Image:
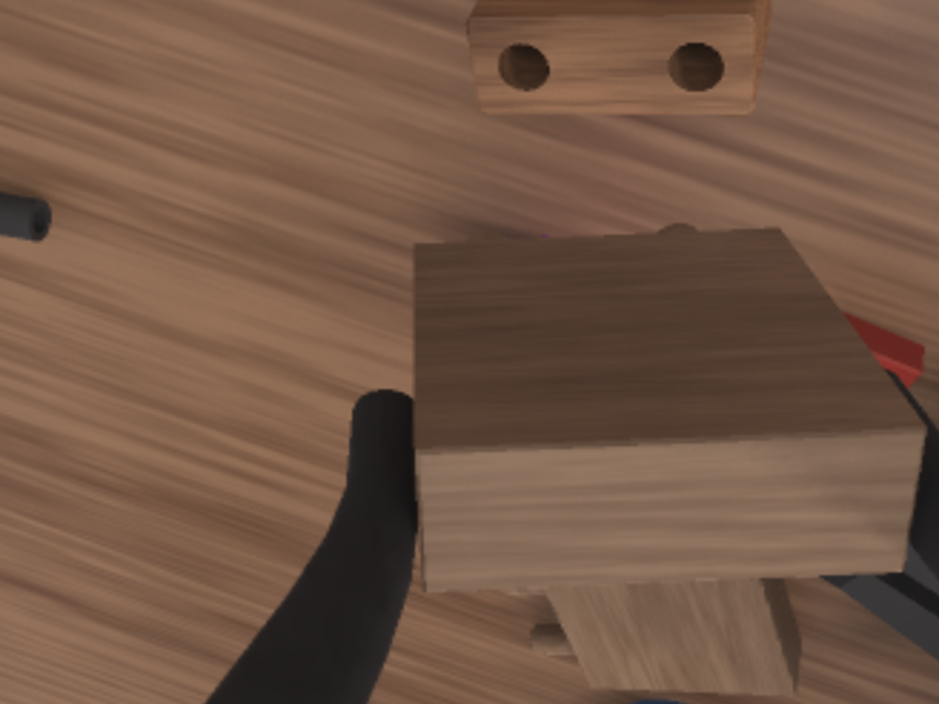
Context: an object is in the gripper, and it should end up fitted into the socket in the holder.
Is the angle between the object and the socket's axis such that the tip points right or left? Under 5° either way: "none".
left

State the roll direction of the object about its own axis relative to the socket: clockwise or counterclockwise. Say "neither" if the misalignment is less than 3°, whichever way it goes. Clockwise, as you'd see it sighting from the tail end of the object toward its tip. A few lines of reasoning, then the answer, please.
Across its tip, its midline runs from (459, 258) to (703, 247)
Matched to the socket, that would run from (460, 267) to (703, 237)
So it's rolled about 5° clockwise
Final answer: clockwise

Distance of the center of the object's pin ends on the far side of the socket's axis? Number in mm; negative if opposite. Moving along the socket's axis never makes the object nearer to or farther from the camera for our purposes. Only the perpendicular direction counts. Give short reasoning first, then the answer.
Tip at (581, 252), socket at (607, 67)
Gap along the axis ≈ 32.1 mm
Pushed straight in, it lands at (623, 122)
Its miss has a component of 47.8 px farther from the camera
Scale that way ≈ 5.67 px/mm
Offset = 47.8 / 5.67 = 8.4 mm
Final answer: 8.4

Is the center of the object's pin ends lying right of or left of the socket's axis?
right

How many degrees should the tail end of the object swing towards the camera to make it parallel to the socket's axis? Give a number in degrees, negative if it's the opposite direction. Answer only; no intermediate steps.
-22

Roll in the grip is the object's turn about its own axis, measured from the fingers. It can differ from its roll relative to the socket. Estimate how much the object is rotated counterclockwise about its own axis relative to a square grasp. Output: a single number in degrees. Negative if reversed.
0

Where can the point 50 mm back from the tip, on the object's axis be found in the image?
(638, 426)

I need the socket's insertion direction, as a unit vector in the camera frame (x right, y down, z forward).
[0.28, -0.71, 0.65]

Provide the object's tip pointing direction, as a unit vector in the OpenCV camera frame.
[-0.01, -0.47, 0.88]

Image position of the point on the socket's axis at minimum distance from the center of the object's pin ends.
(562, 195)

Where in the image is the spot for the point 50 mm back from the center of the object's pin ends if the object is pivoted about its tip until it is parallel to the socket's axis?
(492, 529)
